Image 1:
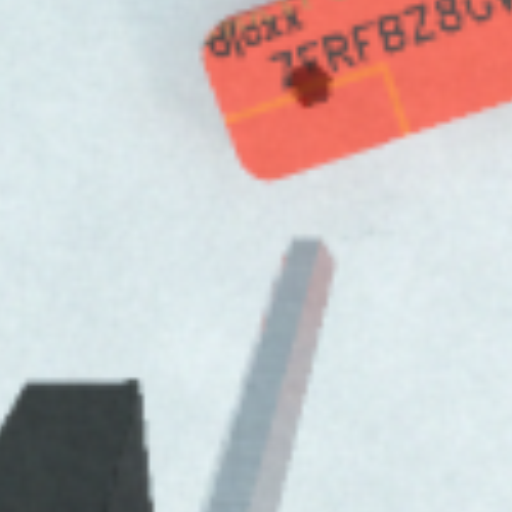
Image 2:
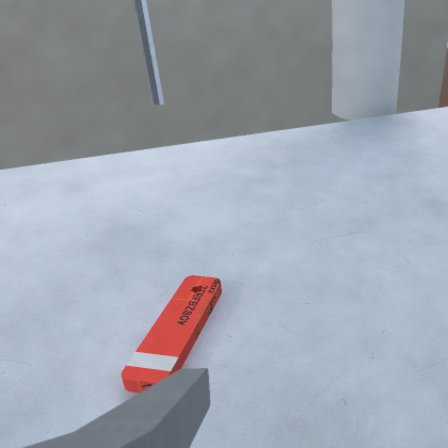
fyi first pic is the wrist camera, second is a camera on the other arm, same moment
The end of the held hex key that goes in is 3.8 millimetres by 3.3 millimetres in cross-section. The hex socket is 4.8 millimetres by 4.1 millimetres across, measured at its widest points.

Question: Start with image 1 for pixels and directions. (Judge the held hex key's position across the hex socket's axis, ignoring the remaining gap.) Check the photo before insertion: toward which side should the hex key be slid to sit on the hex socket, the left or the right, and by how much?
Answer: The left, 5.4 mm

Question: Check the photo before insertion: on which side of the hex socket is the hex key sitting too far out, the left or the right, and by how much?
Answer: The right, 5.4 mm

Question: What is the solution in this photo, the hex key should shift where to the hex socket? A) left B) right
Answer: A

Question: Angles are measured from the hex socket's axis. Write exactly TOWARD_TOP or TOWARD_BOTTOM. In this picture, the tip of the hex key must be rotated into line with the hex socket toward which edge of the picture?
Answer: TOWARD_BOTTOM

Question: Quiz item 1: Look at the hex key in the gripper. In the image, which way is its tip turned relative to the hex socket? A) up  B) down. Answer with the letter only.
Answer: A

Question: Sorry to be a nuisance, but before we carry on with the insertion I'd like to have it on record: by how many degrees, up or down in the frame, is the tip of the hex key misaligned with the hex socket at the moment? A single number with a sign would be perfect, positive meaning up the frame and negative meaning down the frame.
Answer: +2°
